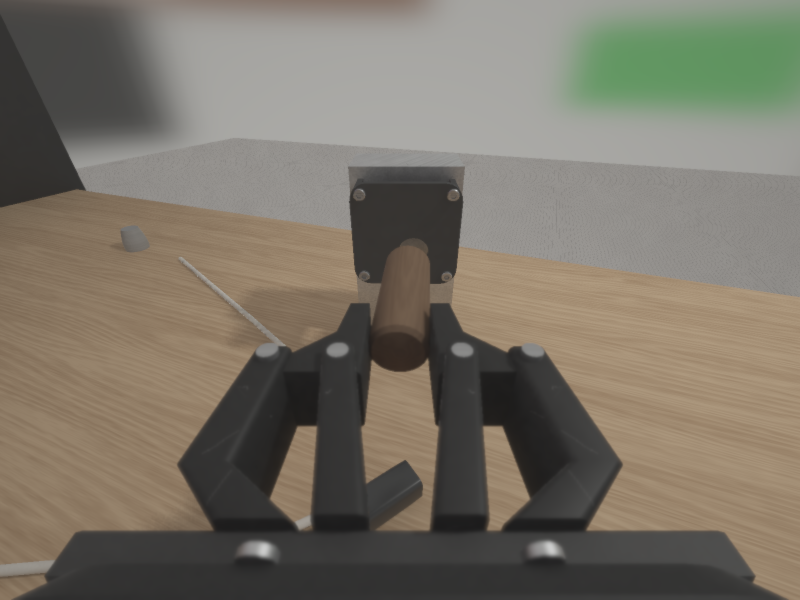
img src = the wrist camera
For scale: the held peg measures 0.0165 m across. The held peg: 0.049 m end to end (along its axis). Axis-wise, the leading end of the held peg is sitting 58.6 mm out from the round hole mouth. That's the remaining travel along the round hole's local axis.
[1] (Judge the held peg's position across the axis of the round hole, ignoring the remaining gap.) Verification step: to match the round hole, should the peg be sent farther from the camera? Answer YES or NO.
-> YES

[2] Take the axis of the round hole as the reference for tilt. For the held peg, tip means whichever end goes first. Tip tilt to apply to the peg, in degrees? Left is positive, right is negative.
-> +3°
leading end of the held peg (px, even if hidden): (408, 264)
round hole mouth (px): (413, 252)
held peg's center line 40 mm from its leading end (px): (400, 331)
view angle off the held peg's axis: 28°
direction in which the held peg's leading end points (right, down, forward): [0.07, -0.55, 0.83]
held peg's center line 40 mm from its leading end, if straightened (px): (408, 330)
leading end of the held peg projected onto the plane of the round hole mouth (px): (407, 212)
